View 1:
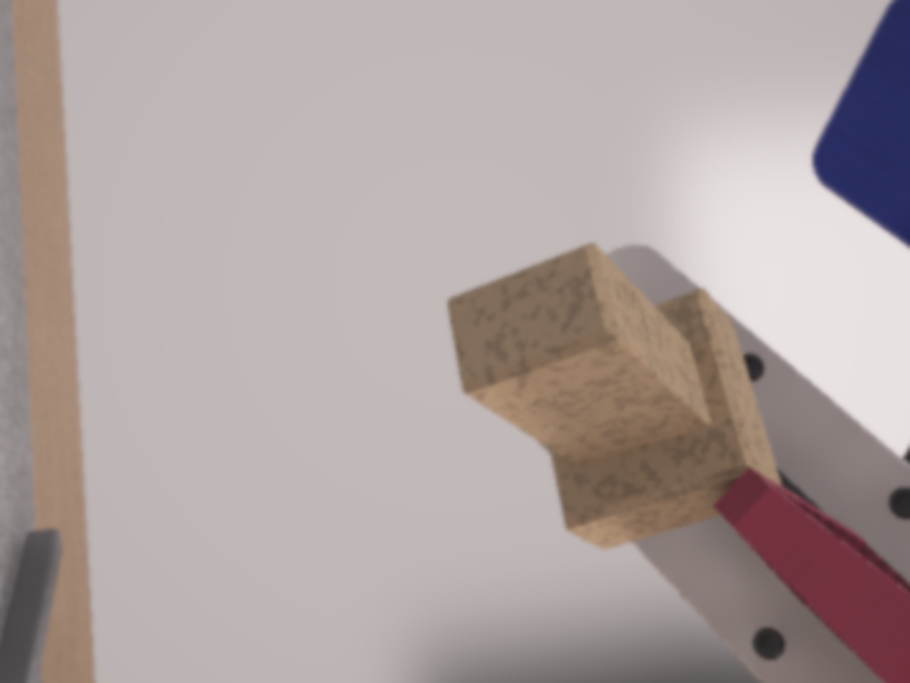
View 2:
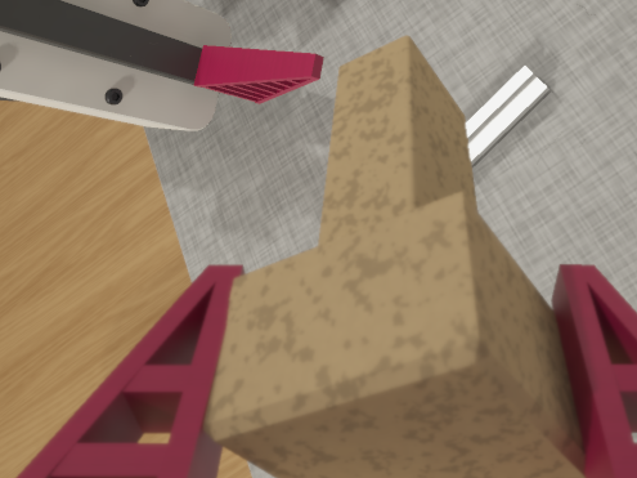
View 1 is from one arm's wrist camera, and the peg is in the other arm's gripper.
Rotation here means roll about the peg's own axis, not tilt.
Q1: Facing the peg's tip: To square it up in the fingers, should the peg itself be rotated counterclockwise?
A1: yes

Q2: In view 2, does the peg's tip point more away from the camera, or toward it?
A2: away

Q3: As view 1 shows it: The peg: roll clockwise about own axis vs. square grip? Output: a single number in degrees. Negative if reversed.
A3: +30

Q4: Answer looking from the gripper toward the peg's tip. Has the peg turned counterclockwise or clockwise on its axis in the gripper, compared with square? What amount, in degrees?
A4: counterclockwise, 30 degrees
